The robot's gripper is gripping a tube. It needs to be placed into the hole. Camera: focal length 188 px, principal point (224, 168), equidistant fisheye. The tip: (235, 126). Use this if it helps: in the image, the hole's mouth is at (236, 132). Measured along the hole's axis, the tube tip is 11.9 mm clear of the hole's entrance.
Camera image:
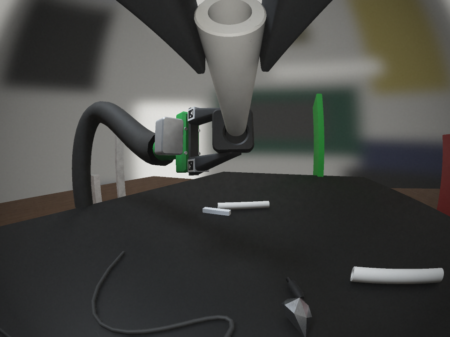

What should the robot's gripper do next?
Move the tube 3.2 mm down in the image. Then guide it straight in.
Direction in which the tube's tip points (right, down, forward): [0.07, 0.01, 1.00]
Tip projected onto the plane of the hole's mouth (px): (235, 129)
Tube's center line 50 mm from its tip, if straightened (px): (235, 109)
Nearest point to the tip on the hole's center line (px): (235, 129)
